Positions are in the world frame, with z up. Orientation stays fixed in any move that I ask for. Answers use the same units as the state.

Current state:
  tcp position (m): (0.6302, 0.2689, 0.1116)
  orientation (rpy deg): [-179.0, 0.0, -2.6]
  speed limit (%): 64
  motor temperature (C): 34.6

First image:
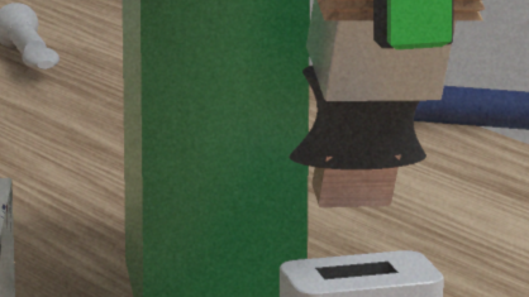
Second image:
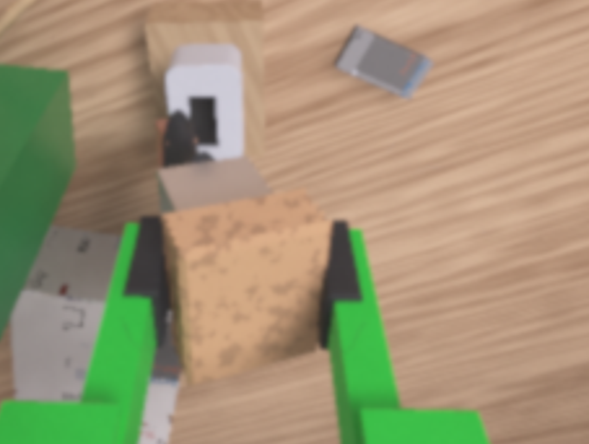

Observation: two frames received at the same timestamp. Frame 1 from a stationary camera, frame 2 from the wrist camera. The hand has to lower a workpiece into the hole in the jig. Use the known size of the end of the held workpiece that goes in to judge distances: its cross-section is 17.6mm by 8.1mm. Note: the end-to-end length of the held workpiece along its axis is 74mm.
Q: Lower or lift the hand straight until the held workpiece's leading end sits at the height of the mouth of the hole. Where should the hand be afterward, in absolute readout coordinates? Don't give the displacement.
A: (0.6302, 0.2689, 0.0964)
